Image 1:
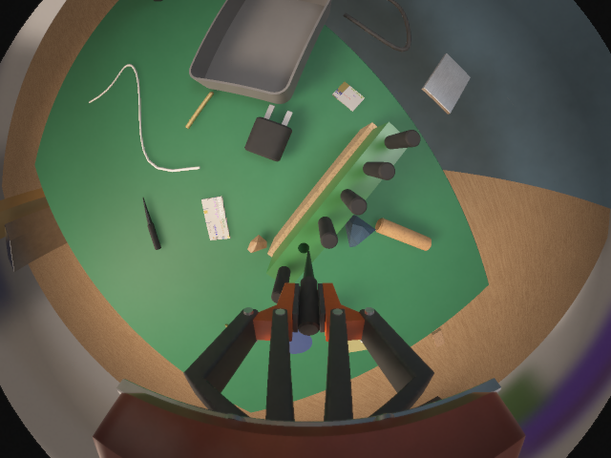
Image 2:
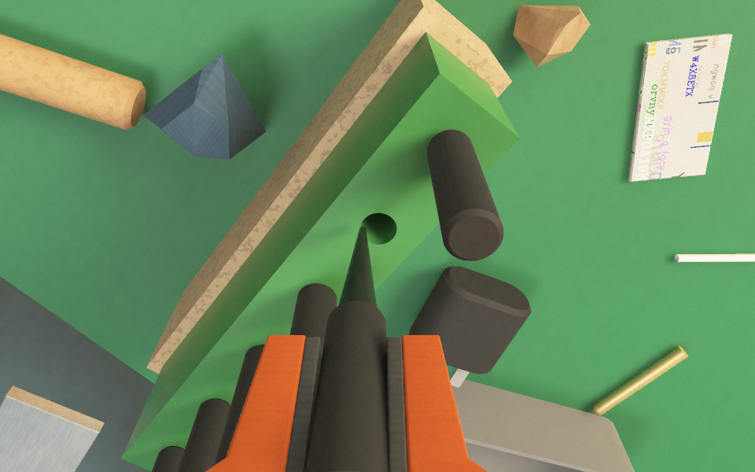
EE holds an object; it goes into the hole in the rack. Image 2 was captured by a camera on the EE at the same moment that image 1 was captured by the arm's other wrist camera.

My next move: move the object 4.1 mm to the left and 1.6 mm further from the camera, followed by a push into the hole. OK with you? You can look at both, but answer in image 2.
Not yet. That move goes the wrong way. Tilt the object's tail end 5° further from the camera, pivoting on its tip. Shift the object 4.1 mm to the right and 1.6 mm further from the camera. Then guide it straight in.
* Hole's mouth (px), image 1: (303, 248)
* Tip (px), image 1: (308, 251)
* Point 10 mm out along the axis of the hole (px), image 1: (303, 253)
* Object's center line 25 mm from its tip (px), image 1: (308, 268)
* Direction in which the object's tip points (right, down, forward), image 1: [0.00, -0.37, 0.93]
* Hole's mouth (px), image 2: (378, 229)
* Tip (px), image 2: (362, 229)
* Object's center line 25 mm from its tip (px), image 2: (359, 278)
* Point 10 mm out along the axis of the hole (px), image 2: (378, 249)
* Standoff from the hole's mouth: 3.2 mm
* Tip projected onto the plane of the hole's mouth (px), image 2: (362, 223)
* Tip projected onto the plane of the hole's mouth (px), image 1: (308, 250)
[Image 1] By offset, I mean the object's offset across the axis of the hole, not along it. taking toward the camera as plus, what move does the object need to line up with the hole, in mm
+1.5 mm
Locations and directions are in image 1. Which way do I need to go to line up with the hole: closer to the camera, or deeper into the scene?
Closer to the camera.
